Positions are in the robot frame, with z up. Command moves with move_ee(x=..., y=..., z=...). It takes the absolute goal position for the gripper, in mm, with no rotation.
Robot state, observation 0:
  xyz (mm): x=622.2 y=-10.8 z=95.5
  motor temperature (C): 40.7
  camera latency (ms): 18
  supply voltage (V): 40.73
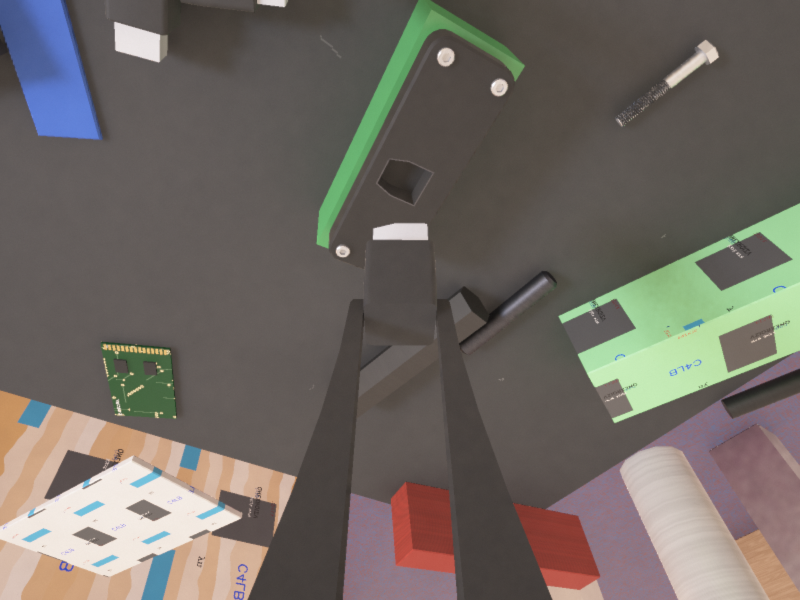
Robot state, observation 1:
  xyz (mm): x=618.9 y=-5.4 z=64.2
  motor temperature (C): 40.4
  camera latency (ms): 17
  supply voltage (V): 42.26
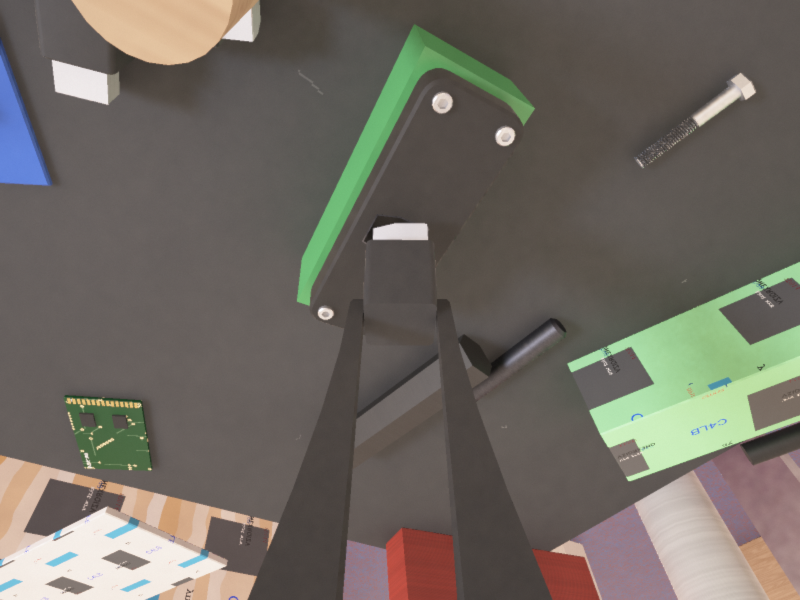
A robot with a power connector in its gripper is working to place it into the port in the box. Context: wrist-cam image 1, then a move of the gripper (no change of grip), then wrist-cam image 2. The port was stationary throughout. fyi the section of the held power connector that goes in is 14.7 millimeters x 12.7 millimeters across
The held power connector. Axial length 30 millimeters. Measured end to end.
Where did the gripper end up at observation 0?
x=622.2 y=-10.8 z=95.5
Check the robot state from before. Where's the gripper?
x=618.9 y=-5.4 z=64.2
